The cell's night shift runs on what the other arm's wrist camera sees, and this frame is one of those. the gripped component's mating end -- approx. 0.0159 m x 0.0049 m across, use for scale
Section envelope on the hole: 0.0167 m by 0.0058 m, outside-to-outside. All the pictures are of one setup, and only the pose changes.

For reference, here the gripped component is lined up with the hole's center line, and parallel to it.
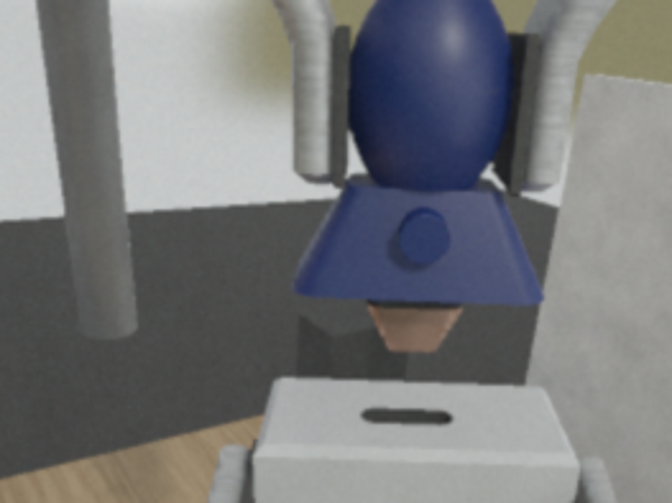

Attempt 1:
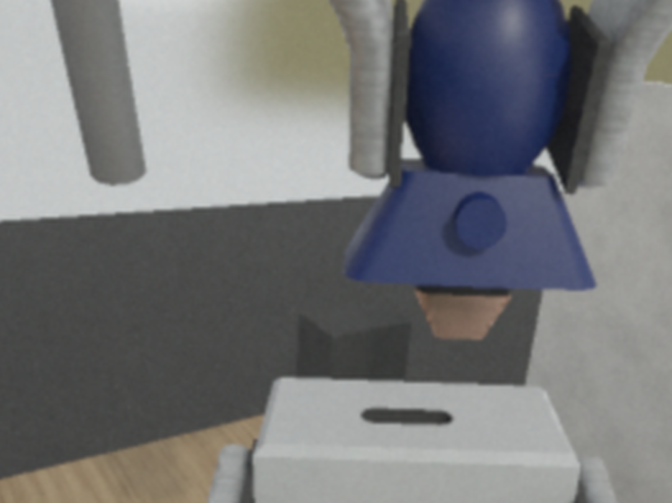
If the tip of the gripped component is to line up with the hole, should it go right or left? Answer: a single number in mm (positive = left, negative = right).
8
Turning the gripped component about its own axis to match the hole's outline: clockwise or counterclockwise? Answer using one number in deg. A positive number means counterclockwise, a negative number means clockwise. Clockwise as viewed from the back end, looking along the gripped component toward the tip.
0
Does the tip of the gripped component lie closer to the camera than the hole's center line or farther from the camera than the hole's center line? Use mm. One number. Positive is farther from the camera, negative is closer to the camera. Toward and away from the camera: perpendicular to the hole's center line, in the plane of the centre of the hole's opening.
1
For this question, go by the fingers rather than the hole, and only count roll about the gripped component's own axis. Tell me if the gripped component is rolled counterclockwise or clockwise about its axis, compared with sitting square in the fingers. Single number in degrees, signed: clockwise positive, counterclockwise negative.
0
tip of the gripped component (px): (458,335)
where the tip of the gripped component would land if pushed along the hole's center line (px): (450,416)
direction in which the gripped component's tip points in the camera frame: [-0.04, 0.91, 0.42]

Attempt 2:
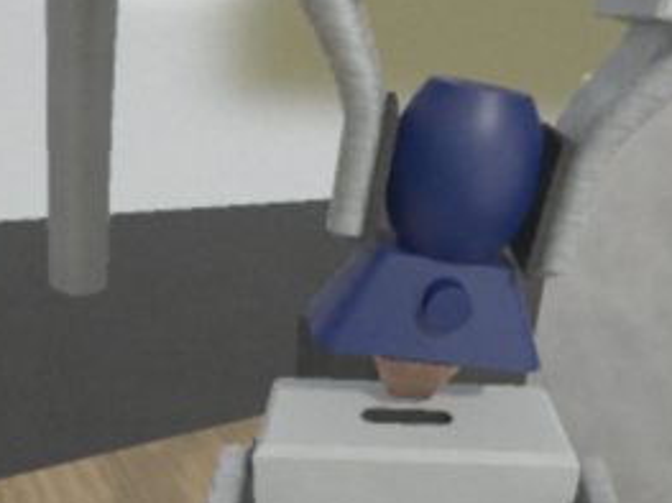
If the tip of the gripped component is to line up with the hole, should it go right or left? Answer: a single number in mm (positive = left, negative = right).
0
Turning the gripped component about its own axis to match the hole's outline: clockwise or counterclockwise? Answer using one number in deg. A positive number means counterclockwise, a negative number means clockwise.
-7
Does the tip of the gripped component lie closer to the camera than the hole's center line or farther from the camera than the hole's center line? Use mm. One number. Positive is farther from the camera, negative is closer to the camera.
3
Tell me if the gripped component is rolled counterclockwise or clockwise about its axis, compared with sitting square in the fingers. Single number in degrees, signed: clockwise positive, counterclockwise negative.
-7
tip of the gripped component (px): (408,395)
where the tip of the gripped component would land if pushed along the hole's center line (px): (408,407)
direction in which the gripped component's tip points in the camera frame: [-0.18, 0.88, 0.44]

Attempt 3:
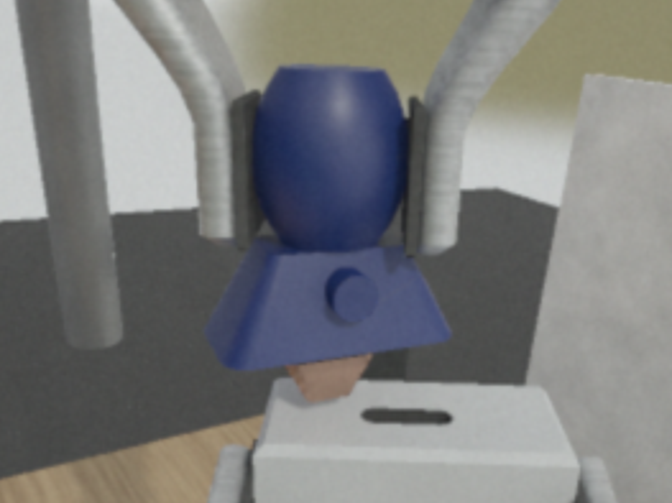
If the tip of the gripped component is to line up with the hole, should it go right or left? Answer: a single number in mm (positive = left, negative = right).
-14
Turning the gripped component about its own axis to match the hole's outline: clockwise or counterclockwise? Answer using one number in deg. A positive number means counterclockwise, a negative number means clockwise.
-24
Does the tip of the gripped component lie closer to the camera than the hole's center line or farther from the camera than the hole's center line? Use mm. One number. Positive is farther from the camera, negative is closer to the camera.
0
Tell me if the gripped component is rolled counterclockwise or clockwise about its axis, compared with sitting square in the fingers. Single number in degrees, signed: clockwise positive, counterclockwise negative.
-24
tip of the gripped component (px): (328,395)
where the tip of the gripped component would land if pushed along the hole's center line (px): (327,414)
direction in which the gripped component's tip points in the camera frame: [-0.04, 0.91, 0.42]

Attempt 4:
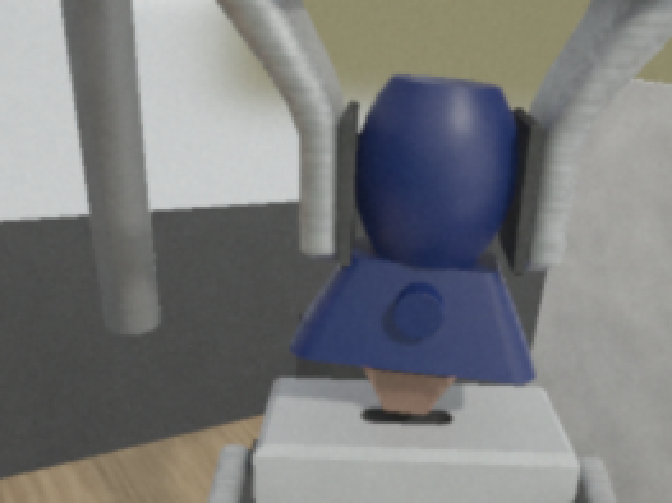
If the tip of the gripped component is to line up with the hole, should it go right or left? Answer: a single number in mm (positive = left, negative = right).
0
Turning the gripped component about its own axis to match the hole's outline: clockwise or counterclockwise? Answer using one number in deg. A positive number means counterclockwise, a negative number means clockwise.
5
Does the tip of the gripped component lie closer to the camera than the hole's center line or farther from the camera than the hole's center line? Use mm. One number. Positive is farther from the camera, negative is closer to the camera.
-2
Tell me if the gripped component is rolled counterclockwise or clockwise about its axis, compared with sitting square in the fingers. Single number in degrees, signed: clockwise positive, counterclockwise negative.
3
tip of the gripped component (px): (405,408)
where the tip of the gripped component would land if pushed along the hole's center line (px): (404,422)
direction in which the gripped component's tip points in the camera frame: [-0.09, 0.90, 0.44]

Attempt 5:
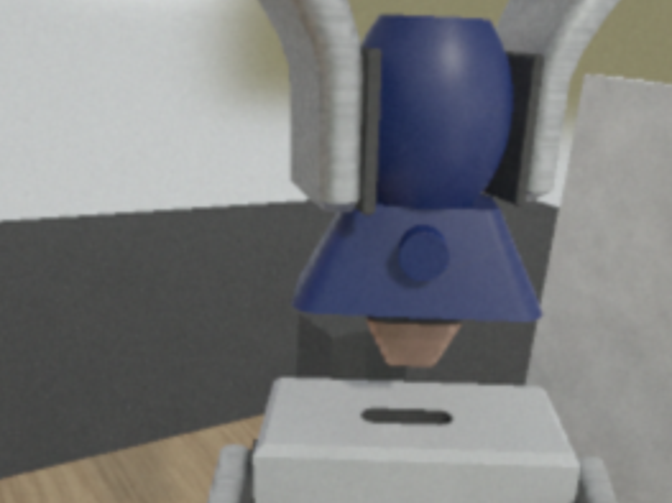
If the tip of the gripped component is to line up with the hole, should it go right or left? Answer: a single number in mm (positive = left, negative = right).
0
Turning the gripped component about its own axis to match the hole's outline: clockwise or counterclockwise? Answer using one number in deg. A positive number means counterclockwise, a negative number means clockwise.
0
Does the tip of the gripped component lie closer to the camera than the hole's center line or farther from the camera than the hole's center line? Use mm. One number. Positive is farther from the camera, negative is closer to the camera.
0
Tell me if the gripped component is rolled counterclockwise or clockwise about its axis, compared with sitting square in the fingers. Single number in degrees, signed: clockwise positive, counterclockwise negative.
23
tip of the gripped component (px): (410,362)
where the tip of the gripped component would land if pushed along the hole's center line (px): (407,417)
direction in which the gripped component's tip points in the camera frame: [-0.04, 0.91, 0.42]

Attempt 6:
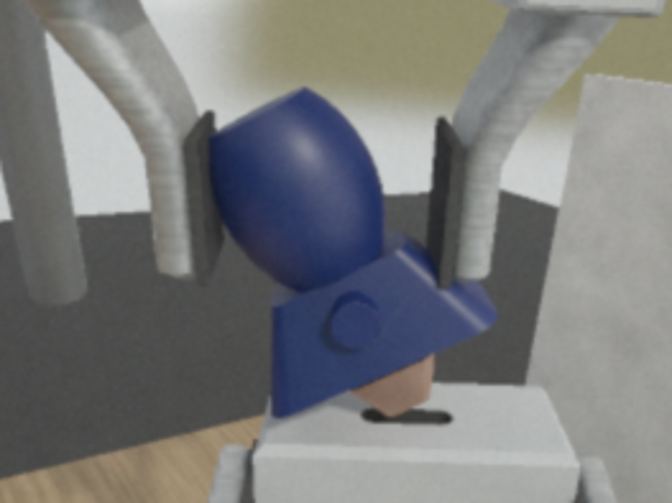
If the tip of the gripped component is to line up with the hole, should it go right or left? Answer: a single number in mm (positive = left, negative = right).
0
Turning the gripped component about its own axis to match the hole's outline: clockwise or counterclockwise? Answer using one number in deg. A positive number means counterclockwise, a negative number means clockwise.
-3
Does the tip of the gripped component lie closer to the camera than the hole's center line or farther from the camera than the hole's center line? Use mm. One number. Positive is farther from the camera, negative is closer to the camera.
-3
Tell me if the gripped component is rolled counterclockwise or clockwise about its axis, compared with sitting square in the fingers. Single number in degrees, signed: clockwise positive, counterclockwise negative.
0
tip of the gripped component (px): (408,405)
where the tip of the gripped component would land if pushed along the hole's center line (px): (407,423)
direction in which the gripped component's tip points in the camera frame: [0.42, 0.81, 0.42]
